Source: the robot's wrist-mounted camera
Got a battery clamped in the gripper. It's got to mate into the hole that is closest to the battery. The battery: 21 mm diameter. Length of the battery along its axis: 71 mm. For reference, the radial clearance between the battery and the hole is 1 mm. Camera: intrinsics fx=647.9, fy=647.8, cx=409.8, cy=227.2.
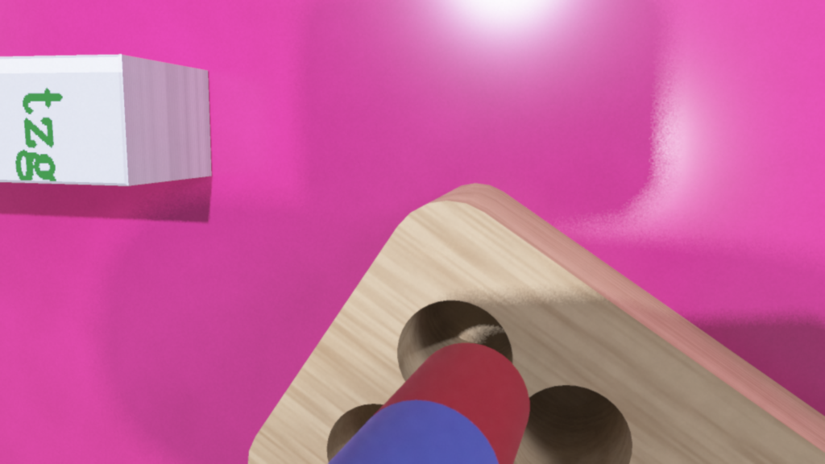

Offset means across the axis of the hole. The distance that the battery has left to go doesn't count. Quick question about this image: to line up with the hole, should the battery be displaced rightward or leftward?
It should be displaced leftward.
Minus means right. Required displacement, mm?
6 mm
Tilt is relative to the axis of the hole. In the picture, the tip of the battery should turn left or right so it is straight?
left
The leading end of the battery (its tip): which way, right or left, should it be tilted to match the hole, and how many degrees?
Left, 5°
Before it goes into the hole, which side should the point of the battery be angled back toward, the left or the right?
It should be angled back toward the left.
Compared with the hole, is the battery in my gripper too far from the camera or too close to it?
It's too far from the camera.
